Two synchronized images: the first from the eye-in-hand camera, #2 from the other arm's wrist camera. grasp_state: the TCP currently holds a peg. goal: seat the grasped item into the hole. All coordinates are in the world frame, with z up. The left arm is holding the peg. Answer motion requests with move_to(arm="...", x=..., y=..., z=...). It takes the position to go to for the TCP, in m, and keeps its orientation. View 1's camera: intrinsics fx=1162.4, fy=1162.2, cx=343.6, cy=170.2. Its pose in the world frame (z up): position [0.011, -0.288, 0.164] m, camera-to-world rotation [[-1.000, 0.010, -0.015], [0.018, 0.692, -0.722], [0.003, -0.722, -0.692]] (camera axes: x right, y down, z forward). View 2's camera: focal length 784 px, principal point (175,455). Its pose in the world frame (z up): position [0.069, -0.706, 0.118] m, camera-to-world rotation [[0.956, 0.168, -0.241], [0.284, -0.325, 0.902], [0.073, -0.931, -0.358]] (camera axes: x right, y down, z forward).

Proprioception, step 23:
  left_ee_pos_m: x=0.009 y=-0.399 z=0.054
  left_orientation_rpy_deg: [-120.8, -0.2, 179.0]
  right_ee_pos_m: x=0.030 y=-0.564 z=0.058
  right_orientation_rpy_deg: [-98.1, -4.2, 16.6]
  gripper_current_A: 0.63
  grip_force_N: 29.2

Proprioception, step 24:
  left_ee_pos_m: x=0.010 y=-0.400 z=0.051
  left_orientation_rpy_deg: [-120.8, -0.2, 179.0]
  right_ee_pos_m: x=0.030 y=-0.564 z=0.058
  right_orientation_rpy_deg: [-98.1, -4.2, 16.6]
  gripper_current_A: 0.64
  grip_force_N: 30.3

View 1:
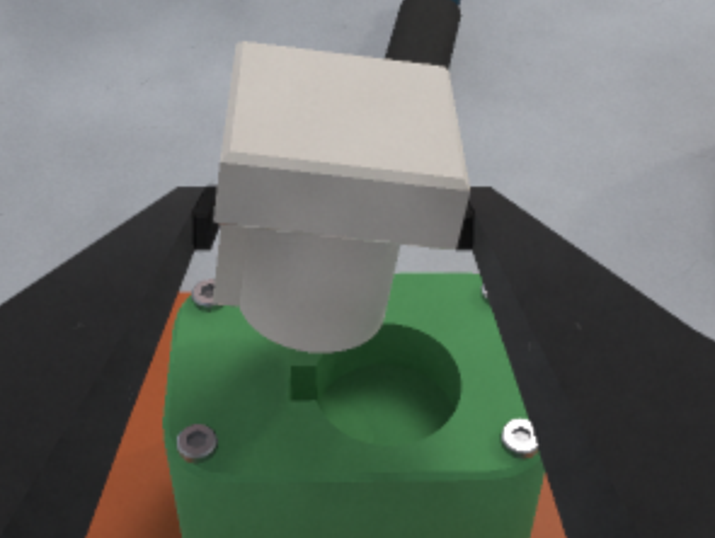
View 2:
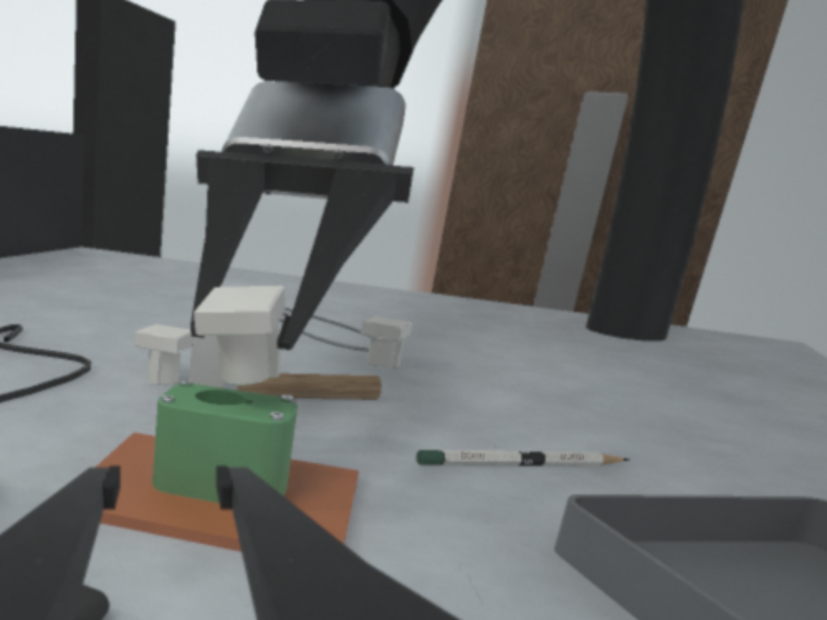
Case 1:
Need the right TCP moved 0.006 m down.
move_to(arm="right", x=0.030, y=-0.564, z=0.052)

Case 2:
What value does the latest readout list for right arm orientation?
[-98.1, -4.2, 16.6]
